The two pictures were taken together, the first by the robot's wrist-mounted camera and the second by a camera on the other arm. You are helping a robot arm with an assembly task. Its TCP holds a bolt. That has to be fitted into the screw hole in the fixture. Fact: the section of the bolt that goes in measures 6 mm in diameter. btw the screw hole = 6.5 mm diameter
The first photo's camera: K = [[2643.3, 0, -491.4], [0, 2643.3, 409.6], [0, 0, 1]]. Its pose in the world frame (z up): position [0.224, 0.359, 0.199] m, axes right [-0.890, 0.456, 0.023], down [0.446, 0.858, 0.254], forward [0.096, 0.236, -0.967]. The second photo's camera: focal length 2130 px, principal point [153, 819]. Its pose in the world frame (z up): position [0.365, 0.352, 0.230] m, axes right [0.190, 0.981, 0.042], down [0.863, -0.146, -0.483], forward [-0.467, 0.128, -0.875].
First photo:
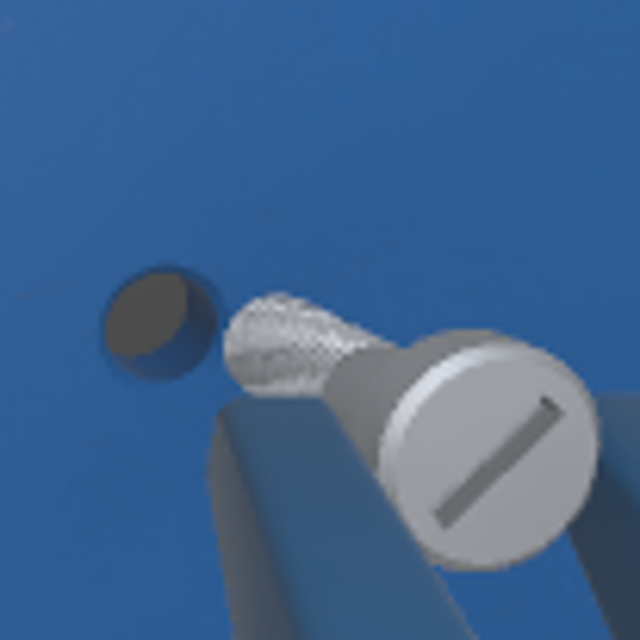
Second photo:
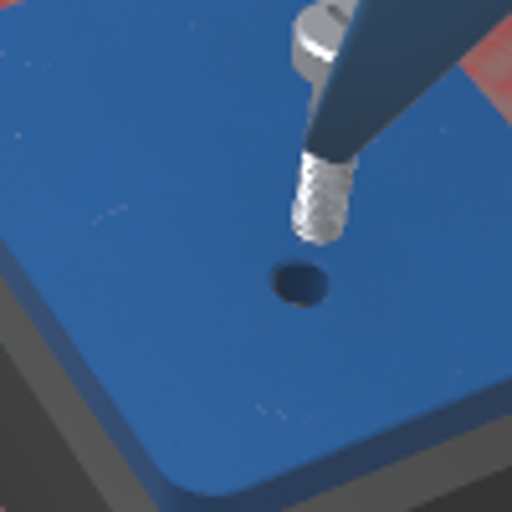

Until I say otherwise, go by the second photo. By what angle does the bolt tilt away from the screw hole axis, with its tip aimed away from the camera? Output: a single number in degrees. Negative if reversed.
-7
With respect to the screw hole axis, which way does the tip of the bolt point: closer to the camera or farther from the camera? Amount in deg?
7° closer
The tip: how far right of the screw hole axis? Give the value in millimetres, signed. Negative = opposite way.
0.8
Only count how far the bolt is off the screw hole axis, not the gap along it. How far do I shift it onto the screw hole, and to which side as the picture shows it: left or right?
0.8 mm to the left
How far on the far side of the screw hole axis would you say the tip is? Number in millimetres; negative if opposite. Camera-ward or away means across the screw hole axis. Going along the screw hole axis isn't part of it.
5.3
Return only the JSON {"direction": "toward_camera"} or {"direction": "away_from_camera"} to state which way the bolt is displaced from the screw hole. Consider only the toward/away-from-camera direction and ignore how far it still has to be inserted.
{"direction": "away_from_camera"}
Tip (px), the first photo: [271, 343]
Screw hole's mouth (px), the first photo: [164, 330]
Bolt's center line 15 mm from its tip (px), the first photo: [392, 407]
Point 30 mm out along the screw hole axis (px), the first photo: [330, 472]
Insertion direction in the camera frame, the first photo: [-0.02, -0.25, 0.97]
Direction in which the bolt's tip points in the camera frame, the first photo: [-0.14, -0.24, 0.96]
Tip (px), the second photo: [317, 227]
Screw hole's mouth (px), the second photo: [302, 281]
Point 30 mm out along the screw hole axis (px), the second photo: [333, 71]
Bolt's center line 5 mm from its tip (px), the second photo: [323, 191]
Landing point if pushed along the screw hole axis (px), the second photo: [314, 248]
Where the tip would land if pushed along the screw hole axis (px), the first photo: [254, 331]
